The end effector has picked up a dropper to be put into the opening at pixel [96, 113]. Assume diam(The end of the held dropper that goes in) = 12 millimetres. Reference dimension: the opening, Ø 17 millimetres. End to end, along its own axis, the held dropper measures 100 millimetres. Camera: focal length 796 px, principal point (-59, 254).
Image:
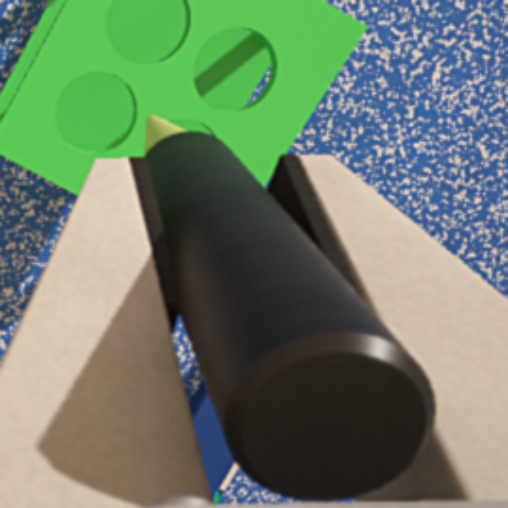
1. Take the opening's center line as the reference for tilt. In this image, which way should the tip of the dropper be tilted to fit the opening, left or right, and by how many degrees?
Left, 5 degrees

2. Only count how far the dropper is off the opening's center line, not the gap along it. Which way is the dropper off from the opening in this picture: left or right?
right

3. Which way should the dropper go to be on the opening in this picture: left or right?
left

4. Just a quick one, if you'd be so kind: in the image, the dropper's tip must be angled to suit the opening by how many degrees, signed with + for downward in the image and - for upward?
+6°

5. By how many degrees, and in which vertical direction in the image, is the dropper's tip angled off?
6° up
